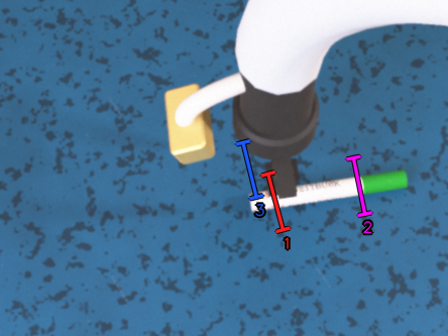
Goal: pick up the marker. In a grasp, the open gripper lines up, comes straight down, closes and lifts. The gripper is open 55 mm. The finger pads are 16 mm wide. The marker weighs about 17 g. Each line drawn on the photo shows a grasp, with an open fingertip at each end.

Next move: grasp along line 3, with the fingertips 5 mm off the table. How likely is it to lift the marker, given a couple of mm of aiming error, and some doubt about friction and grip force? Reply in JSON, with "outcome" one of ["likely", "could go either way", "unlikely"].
{"outcome": "unlikely"}
